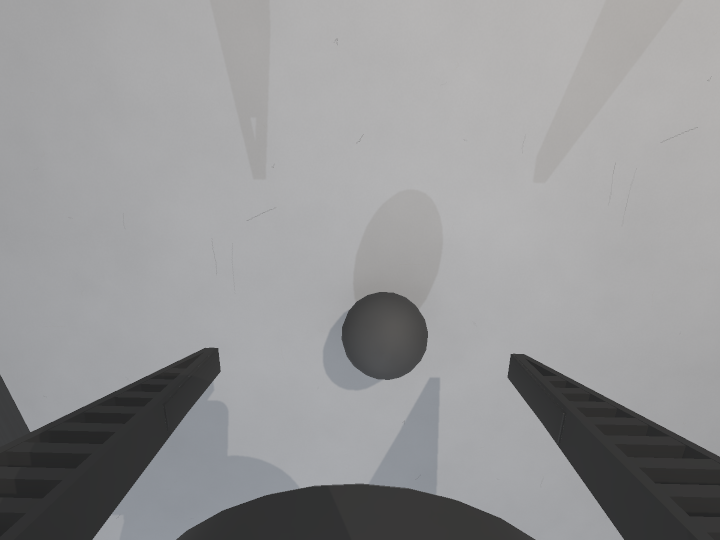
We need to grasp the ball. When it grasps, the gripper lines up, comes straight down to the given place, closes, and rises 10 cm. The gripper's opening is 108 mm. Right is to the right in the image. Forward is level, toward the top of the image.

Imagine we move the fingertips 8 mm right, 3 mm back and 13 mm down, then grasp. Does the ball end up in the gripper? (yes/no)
no

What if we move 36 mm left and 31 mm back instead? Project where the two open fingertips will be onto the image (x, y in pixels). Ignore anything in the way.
(139, 428) and (408, 434)

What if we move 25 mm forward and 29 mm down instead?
(243, 274) and (486, 278)
